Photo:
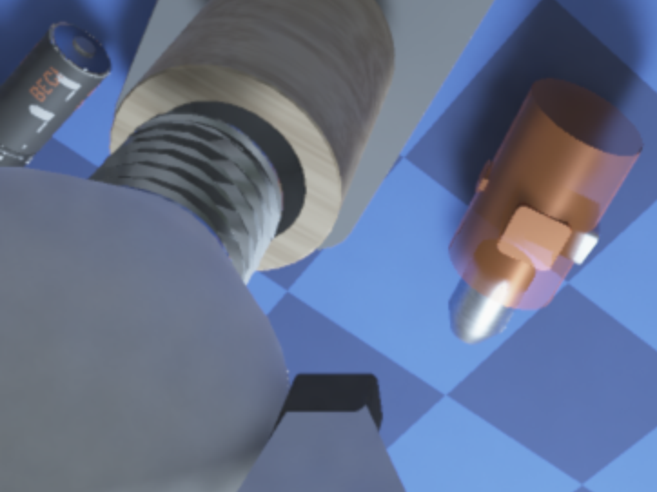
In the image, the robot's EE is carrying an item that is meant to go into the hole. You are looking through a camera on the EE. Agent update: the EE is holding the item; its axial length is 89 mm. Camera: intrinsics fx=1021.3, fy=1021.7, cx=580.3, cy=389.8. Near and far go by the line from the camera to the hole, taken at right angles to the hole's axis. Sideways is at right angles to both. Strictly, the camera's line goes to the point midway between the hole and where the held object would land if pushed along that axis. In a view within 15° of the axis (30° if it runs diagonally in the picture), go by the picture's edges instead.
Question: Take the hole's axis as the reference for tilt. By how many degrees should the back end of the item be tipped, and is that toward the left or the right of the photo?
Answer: 2°, toward the right.

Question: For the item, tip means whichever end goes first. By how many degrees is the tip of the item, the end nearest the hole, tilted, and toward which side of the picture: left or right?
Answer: 2° to the right

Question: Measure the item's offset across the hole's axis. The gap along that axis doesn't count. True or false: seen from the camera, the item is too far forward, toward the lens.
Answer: True

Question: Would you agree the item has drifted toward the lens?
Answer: Yes

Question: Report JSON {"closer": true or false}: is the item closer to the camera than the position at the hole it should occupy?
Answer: {"closer": true}
